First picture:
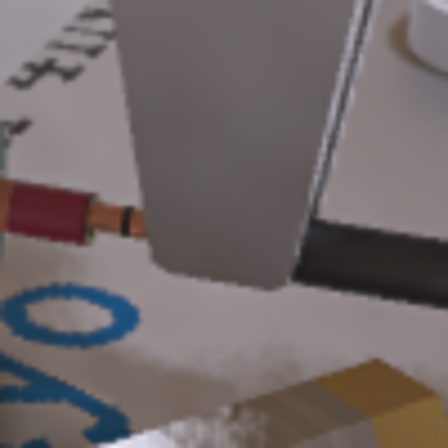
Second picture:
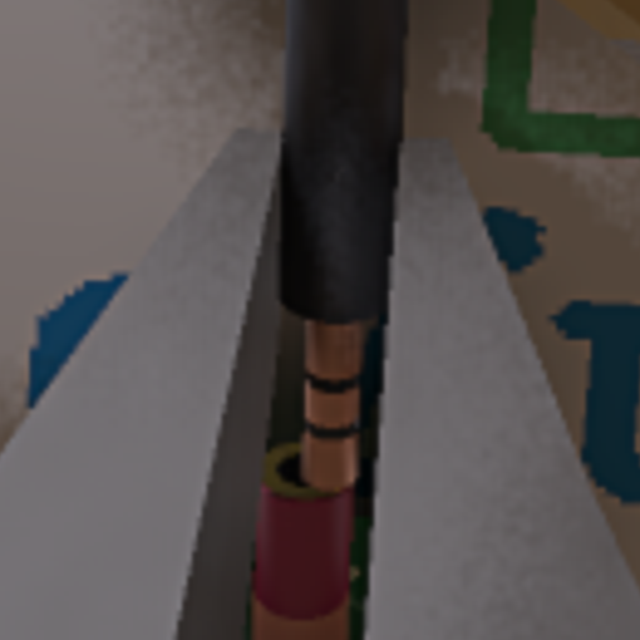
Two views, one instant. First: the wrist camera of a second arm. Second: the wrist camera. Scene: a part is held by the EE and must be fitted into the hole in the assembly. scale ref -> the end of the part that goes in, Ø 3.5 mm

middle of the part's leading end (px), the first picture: (90, 215)
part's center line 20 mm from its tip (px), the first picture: (261, 244)
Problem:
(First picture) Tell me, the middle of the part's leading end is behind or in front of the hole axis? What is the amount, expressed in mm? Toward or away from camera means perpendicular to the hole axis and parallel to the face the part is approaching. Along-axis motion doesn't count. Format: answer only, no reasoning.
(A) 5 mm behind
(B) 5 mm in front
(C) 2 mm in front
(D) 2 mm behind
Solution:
C
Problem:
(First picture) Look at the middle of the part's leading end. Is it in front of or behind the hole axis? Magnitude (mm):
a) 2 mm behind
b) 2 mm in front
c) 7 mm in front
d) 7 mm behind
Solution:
b
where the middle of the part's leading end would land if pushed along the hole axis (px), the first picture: (88, 215)
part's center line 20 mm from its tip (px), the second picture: (339, 208)
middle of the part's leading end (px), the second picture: (329, 481)
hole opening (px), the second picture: (305, 470)
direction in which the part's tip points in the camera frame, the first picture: [-0.95, -0.15, 0.29]
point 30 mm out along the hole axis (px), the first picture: (350, 263)
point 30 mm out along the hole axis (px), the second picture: (319, 56)
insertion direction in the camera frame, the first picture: [-0.95, -0.15, 0.29]
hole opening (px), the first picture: (92, 220)
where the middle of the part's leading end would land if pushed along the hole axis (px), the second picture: (329, 483)
